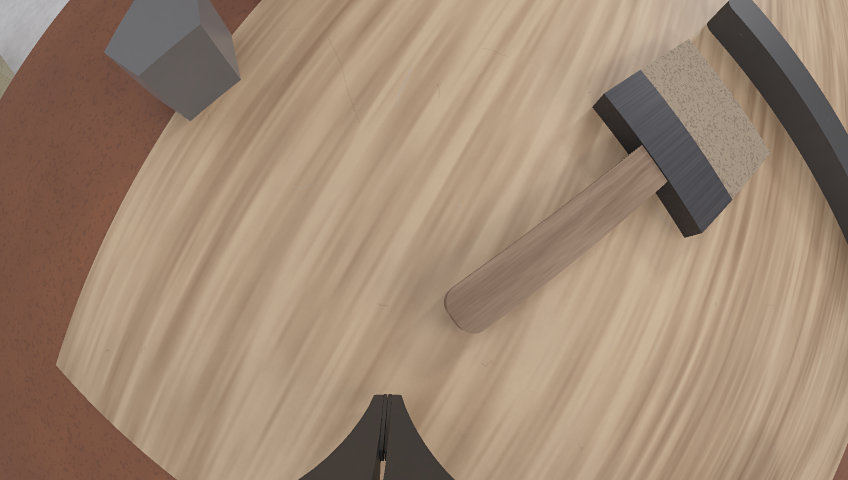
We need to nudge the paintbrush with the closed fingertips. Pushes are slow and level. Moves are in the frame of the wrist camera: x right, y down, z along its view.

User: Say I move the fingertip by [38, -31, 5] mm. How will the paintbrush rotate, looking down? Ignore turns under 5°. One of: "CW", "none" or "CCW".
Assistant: none

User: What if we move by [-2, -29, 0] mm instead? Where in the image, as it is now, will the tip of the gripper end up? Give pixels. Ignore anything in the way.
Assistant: [381, 320]
